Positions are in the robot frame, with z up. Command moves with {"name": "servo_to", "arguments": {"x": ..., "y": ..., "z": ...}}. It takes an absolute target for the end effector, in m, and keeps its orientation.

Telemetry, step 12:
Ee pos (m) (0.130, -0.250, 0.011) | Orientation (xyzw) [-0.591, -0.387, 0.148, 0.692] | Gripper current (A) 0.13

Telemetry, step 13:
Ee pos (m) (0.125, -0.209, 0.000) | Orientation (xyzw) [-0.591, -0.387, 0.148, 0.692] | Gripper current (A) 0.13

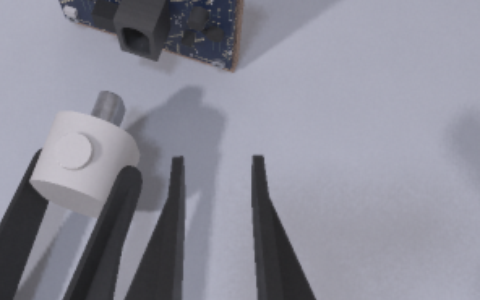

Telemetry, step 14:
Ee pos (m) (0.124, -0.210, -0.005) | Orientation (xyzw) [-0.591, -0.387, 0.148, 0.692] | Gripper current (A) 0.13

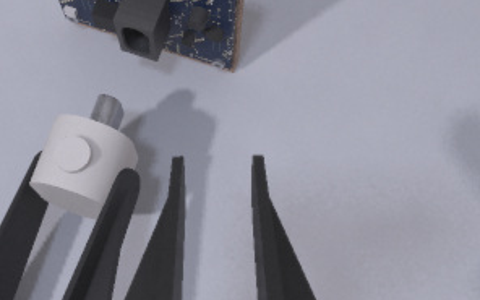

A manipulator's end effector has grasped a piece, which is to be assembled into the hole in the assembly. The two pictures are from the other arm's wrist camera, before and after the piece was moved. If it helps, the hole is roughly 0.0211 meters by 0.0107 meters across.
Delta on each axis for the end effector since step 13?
(-0.001, -0.001, -0.005)
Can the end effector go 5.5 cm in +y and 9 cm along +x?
{"name": "servo_to", "arguments": {"x": 0.214, "y": -0.155, "z": -0.005}}
